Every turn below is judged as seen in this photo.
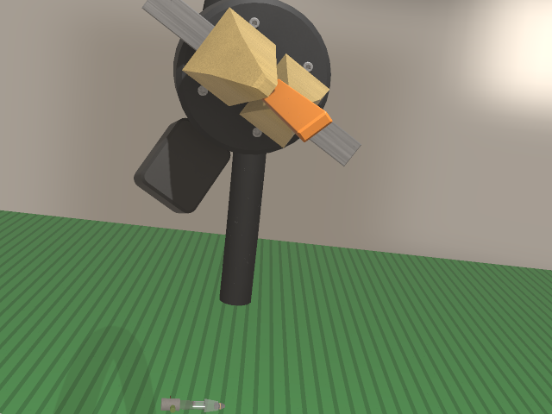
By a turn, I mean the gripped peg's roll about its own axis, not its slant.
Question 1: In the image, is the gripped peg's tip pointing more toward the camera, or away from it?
toward

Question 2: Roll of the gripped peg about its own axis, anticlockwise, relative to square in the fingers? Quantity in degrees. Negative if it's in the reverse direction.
-16

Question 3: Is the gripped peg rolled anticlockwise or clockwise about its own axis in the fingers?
clockwise
